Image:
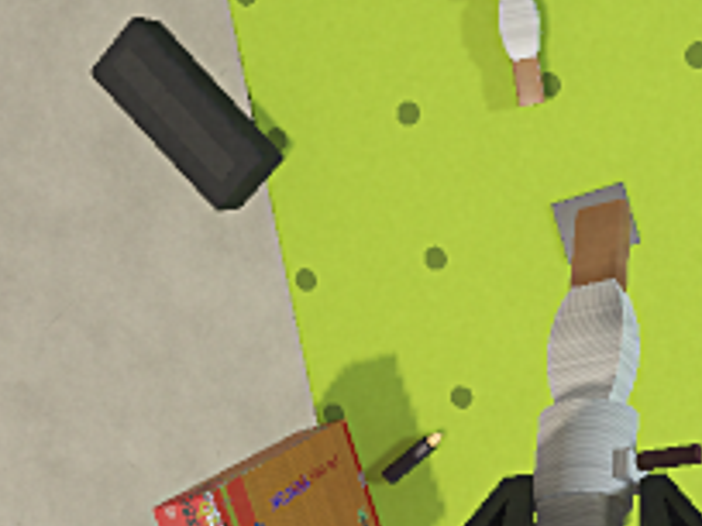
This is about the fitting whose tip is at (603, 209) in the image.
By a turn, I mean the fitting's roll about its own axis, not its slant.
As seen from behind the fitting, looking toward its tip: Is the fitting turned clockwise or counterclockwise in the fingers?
counterclockwise
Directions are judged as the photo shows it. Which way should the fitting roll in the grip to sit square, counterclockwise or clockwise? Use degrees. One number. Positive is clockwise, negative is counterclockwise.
27
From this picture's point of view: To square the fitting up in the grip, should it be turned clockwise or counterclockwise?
clockwise
